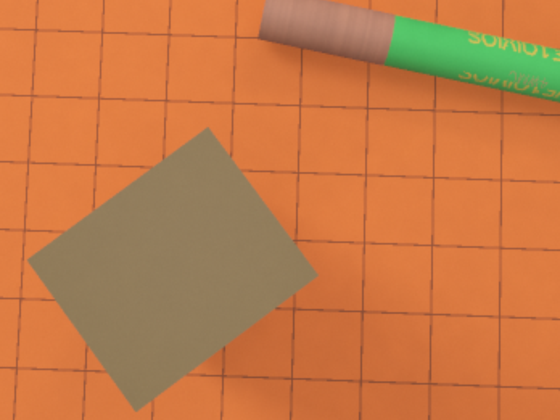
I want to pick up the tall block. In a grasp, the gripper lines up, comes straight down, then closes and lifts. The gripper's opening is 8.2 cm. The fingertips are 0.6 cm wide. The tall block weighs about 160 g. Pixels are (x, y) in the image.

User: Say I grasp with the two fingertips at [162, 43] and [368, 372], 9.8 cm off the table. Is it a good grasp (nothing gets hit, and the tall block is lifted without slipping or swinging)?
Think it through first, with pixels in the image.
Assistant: Way in: clear.
The fingers overlap it by 2.3 cm from their tips.
Width at the pads: 3.4 cm
Once gripped, the pads press on it head-on.
Weight: about 160 g
Center of mass: [187, 262], 2.1 cm horizontally from the middle of where it's gripped
The pads can hold that.
Answer: Yes
